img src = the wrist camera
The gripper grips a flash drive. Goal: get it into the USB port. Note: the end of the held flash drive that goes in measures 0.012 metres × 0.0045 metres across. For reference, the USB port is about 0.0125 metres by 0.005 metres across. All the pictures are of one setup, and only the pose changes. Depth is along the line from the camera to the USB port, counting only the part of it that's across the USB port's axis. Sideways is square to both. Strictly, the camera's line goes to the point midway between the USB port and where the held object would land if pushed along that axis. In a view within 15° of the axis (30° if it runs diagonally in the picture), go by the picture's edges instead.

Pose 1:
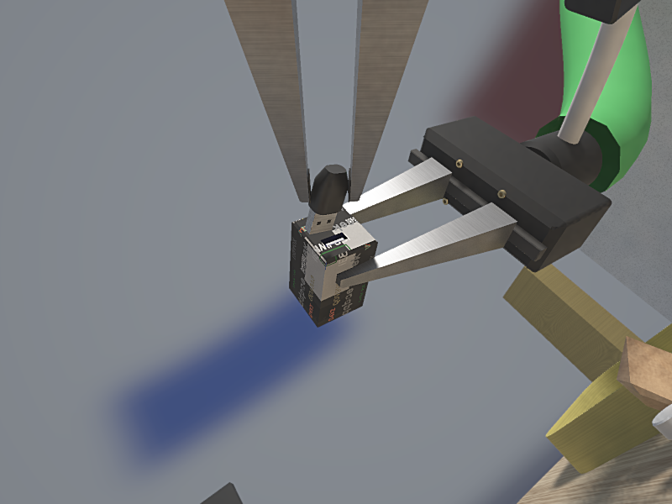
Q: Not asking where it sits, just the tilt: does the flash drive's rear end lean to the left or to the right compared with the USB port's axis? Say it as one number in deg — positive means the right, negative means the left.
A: +8
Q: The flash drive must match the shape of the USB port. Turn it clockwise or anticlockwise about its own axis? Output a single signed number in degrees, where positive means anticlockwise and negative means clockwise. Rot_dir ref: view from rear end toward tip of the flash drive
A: +1
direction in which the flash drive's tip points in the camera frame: [-0.25, 0.74, 0.62]

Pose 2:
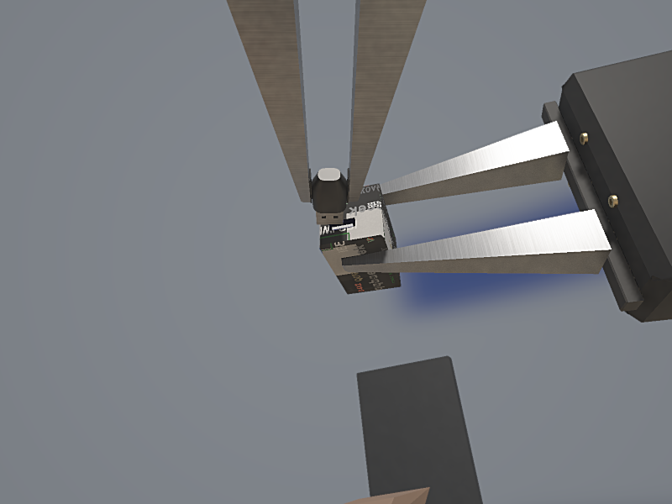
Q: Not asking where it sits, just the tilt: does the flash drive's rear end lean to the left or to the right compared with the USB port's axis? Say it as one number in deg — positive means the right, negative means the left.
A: +15
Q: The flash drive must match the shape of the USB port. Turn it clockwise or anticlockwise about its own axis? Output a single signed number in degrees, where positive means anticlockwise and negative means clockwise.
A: 0
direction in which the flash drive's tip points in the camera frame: [0.00, 0.52, 0.85]

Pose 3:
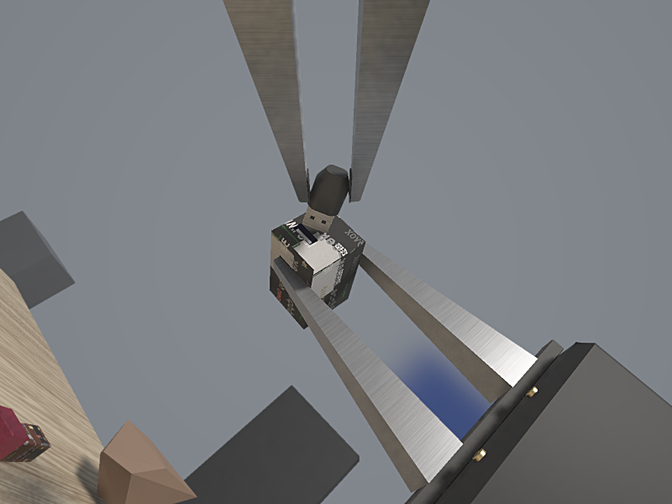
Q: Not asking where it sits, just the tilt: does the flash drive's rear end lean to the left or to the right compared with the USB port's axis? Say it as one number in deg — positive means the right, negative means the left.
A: +10
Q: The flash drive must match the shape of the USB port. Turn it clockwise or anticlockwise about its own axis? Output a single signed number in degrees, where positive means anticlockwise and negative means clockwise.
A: -36
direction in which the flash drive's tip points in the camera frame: [-0.31, 0.65, 0.69]

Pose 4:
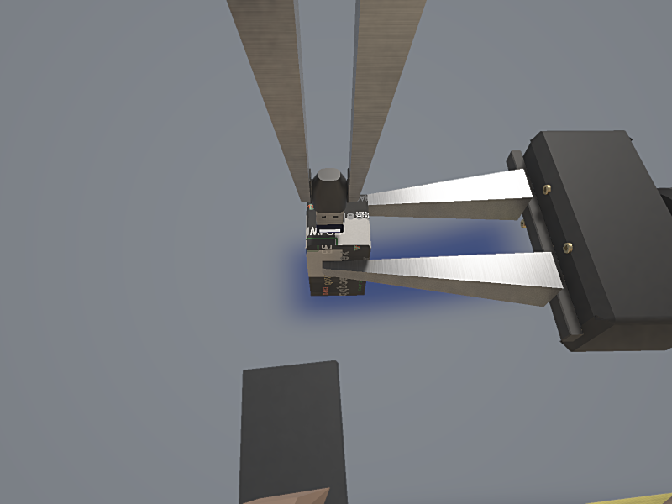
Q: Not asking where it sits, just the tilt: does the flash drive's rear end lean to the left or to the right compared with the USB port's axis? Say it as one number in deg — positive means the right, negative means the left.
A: 0
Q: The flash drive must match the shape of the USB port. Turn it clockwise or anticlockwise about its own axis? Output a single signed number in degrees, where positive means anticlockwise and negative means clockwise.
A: 0
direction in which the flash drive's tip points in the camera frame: [0.00, 0.52, 0.85]

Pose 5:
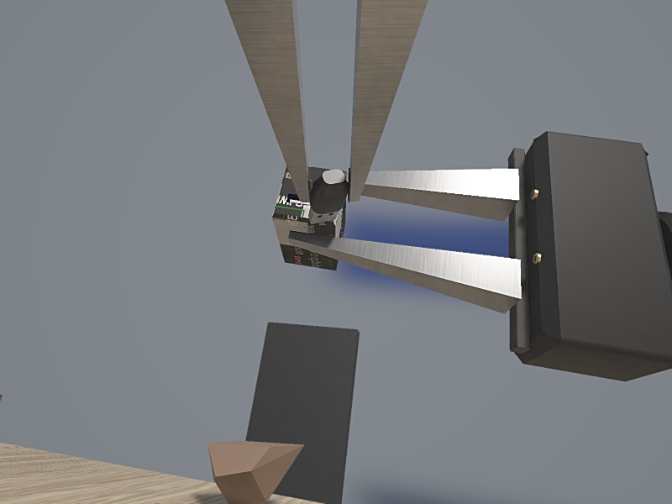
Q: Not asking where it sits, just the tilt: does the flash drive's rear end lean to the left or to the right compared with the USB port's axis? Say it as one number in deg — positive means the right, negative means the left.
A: +11
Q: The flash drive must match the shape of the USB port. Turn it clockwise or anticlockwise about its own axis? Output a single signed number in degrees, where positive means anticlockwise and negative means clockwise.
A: -29
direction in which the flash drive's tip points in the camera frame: [-0.18, 0.44, 0.88]
